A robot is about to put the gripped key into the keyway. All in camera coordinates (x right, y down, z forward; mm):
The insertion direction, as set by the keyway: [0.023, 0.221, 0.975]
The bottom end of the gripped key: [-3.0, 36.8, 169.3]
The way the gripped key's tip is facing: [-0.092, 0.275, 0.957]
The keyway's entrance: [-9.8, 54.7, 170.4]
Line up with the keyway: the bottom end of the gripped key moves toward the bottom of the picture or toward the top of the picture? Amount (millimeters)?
Down, 17.3 mm
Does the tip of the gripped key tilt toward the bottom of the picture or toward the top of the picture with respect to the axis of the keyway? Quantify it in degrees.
Down, 3.2°
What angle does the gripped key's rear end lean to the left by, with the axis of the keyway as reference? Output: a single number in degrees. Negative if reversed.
-6.6
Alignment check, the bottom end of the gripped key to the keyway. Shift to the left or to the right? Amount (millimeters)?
Left, 7.0 mm
